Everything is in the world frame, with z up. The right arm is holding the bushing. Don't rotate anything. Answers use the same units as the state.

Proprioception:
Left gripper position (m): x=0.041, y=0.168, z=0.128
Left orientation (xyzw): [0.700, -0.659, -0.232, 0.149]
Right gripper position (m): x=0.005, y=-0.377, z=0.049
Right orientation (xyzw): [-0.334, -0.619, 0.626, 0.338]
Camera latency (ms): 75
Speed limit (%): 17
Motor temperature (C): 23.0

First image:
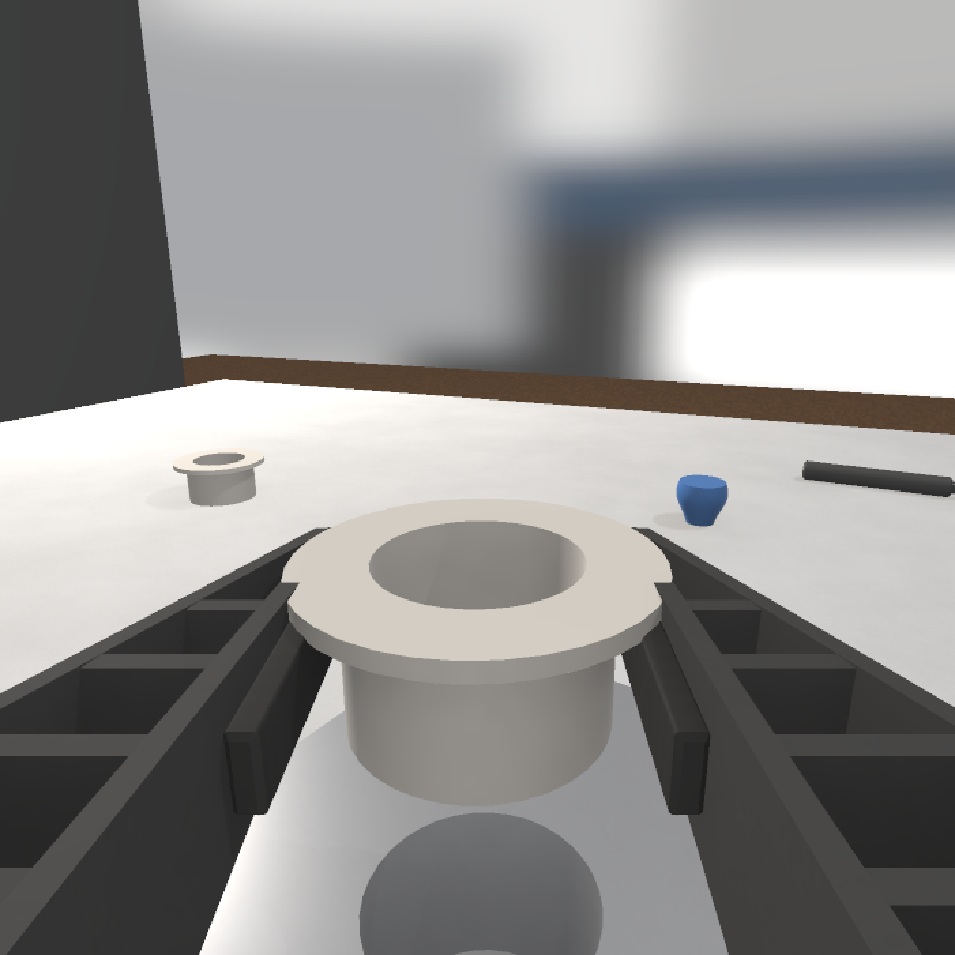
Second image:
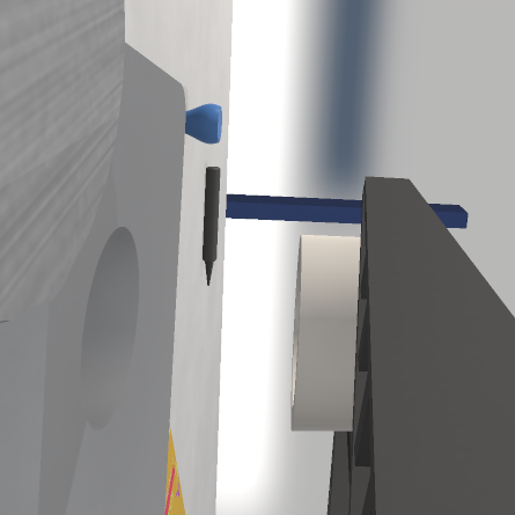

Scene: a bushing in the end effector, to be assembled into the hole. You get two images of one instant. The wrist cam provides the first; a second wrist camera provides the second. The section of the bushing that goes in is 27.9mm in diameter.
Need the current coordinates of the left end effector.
x=0.041, y=0.168, z=0.128
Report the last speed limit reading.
17%
